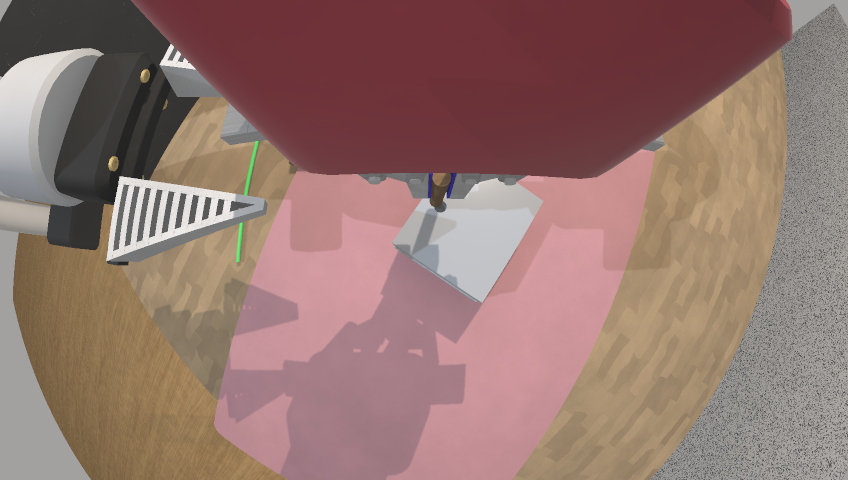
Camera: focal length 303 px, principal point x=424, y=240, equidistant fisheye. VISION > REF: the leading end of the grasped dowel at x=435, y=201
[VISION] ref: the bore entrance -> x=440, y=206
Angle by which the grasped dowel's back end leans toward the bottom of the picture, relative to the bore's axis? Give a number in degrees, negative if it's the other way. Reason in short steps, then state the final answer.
Leading end at x=435, y=201
50 mm back along its center line: x=440, y=183
If it were straight, that would be at x=440, y=170
The difference has a component of 12.6 px toward the bottom of the picture
At about 2.16 px/mm, that's 12.6 / 2.16 = 5.8 mm
Its back end leans asin(5.8 / 50) = 7° that way, so its leading end points toward the top of the picture
Answer: 7
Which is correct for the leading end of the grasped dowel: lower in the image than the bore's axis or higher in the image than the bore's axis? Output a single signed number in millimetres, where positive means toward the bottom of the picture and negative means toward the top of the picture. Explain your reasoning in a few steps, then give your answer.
Leading end at x=435, y=201, bore at x=440, y=206
Gap along the axis ≈ 9.5 mm
Pushed straight in, it lands at x=435, y=205
Its miss has a component of 1.4 px toward the top of the picture
Scale that way ≈ 1.55 px/mm
Offset = 1.4 / 1.55 = 0.9 mm
Answer: -0.9
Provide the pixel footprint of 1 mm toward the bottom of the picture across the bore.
1.6
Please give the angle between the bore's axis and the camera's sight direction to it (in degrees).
15°
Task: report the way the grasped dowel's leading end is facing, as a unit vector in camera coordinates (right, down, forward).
[0.00, 0.02, 1.00]
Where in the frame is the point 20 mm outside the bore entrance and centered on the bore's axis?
x=442, y=197
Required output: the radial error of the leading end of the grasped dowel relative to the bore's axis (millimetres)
3.3 mm
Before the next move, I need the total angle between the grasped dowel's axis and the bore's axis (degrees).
7°
